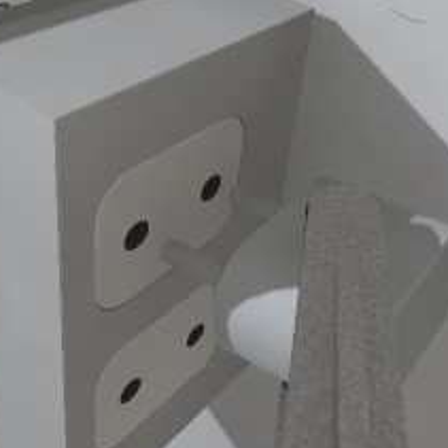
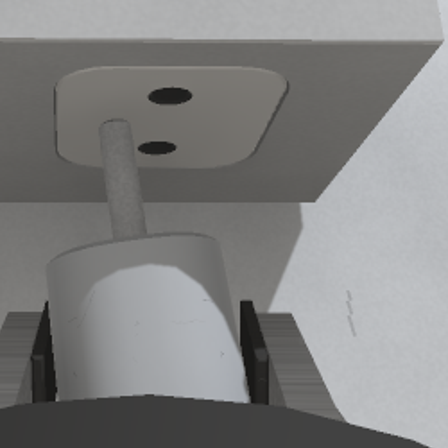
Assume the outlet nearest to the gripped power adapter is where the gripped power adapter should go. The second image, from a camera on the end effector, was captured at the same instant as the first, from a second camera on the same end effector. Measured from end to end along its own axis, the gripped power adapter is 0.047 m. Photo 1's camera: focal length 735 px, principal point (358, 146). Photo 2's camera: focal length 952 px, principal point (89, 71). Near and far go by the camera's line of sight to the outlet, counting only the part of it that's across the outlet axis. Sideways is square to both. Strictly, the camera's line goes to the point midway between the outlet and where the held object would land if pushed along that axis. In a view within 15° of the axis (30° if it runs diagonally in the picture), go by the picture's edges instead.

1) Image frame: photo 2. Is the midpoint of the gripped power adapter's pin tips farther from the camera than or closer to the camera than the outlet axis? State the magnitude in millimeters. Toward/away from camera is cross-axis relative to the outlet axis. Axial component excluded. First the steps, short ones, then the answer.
Photo 2: tip at (117, 147), outlet at (163, 123)
Photo 1: tip at (202, 221), outlet at (175, 210)
Let g be the gap along the axis, d the offset away from photo 2's camera, and s the offset to the right in photo 2
s ≈ -6.5 mm
In photo 2 it looks 3.1 mm out along the axis: 0.93 g + 0.37 d + 0.01 s = 3.1
In photo 1 it looks -0.8 mm across the axis (down is positive): -0.78 d - 0.62 s = -0.8
Solving: g = 0.9 mm, d = 6.2 mm
So: farther, 6.2 mm
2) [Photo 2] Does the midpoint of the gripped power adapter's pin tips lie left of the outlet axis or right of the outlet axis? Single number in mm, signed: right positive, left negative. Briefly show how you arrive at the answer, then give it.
Tip at (117, 147), outlet at (163, 123)
Gap along the axis ≈ 1.0 mm
Pushed straight in, it lands at (117, 141)
Its miss has a component of 46.3 px left
Scale that way ≈ 7.15 px/mm
Offset = 46.3 / 7.15 = 6.5 mm
So: -6.5
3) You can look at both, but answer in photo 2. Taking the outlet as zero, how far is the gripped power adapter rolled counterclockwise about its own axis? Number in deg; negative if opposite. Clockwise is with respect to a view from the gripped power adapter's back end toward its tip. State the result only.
6
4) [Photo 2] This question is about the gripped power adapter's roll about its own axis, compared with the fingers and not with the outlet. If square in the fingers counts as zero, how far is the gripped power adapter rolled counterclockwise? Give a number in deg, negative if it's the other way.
1
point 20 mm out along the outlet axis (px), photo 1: (264, 263)
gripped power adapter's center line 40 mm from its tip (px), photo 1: (385, 306)
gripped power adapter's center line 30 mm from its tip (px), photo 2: (148, 363)
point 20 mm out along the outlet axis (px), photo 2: (168, 269)
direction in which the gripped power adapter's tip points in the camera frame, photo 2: [-0.12, -0.90, 0.42]
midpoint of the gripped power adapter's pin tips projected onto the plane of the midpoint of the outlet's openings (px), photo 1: (198, 218)
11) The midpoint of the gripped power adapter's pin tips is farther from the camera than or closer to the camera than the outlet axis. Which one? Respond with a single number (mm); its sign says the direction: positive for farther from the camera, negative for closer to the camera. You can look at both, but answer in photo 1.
9.0
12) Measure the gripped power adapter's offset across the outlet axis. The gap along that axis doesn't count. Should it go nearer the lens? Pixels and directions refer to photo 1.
Yes
